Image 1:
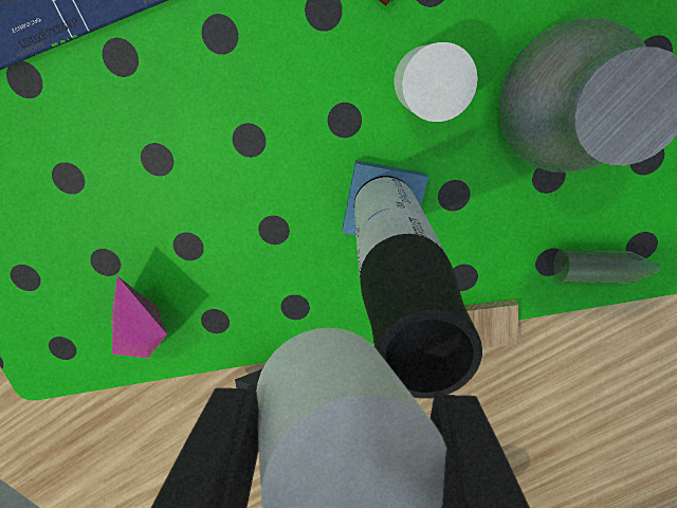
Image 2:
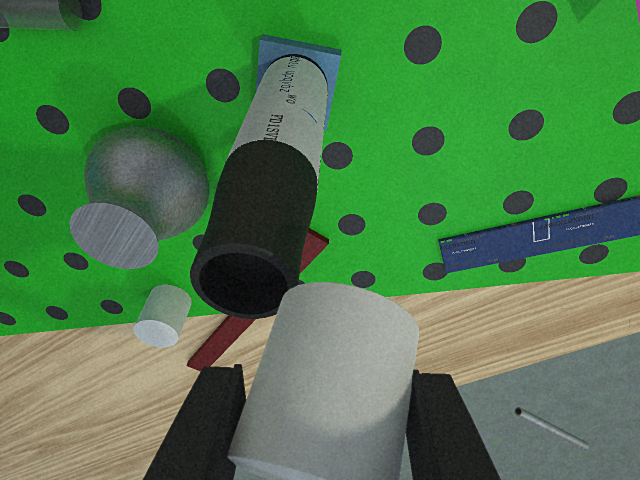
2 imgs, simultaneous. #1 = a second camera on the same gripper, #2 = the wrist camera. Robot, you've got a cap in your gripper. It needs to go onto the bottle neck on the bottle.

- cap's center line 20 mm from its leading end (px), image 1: (343, 443)
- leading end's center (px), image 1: (324, 391)

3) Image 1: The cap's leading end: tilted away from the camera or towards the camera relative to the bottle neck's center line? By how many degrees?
12° away
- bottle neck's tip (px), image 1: (429, 357)
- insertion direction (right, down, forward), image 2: [0.05, -0.65, 0.76]
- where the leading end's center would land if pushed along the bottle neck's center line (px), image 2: (348, 284)
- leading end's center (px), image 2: (348, 319)
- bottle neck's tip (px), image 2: (243, 285)
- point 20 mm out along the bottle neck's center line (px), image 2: (224, 358)
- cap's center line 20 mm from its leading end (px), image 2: (325, 415)
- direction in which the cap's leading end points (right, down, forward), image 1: [-0.20, -0.16, 0.97]

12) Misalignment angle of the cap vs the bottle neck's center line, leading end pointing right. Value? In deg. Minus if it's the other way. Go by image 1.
-14
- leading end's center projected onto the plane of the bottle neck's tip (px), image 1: (325, 363)

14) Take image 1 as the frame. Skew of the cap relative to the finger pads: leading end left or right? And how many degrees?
13° left
